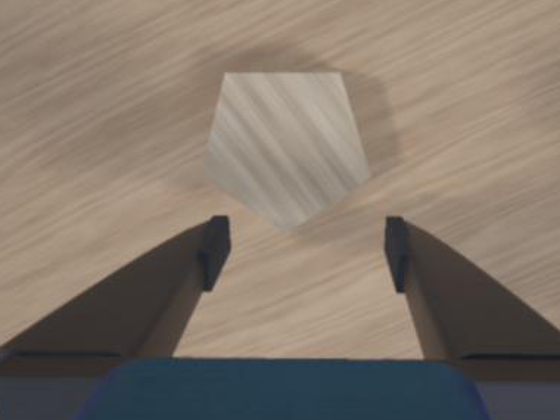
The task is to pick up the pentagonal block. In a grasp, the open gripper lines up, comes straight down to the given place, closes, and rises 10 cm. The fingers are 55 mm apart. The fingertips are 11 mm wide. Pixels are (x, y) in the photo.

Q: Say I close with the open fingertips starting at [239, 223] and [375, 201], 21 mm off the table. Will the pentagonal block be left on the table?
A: Yes.
